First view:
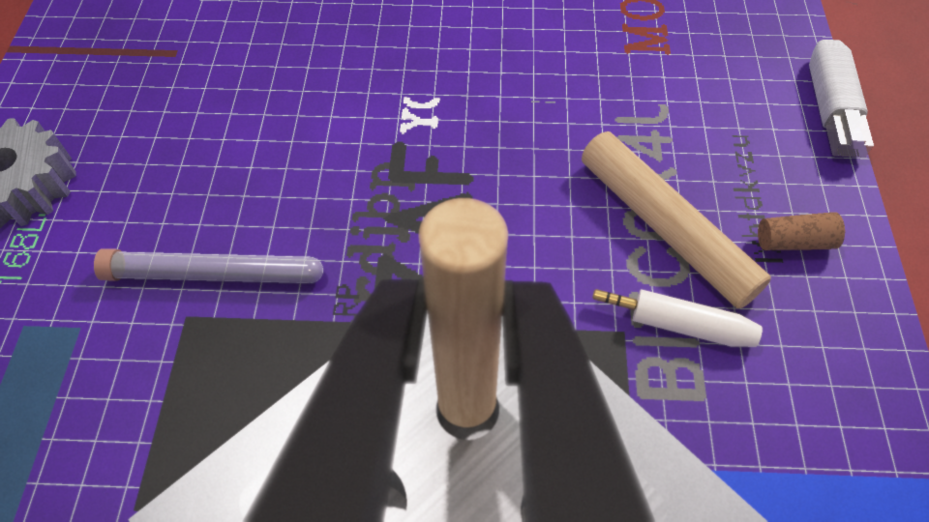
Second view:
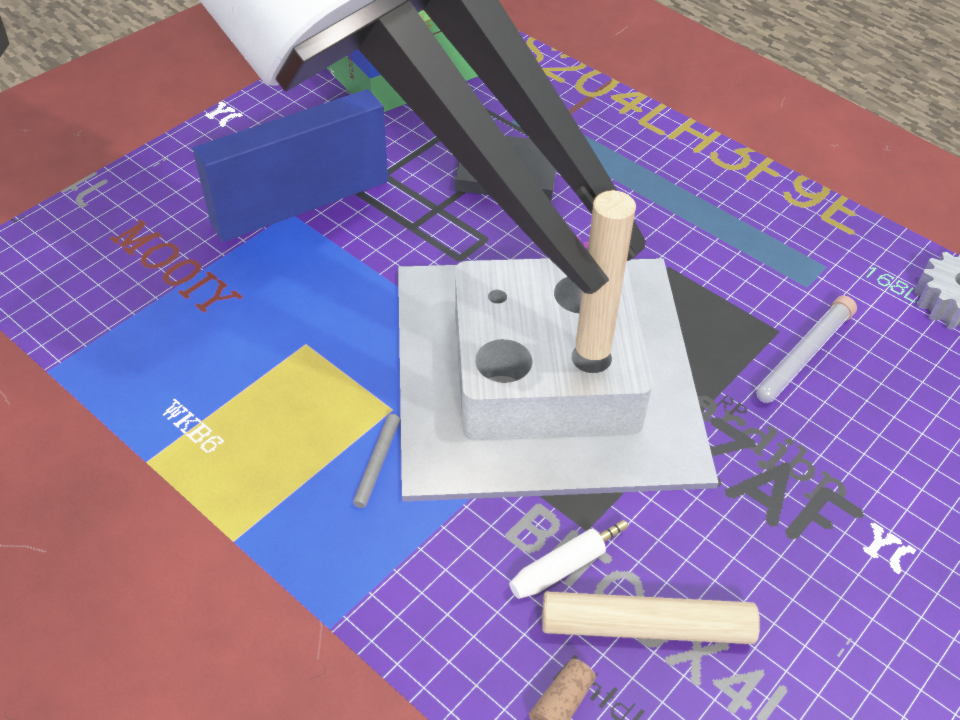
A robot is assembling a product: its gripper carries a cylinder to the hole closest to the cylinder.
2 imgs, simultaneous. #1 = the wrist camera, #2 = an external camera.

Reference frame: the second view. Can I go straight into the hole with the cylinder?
Yes. It's lined up and straight, so push it straight in.
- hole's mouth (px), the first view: [467, 408]
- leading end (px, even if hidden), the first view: [466, 400]
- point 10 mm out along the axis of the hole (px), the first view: [467, 394]
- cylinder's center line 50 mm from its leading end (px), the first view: [464, 304]
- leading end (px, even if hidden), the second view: [593, 347]
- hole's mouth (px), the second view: [591, 357]
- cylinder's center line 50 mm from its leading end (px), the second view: [607, 256]
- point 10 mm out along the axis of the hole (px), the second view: [594, 340]
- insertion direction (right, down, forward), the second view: [-0.02, 0.65, 0.76]
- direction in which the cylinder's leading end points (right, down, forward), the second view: [-0.02, 0.65, 0.76]
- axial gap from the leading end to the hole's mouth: 6 mm
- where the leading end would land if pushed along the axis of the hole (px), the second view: [591, 357]
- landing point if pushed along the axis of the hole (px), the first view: [467, 408]
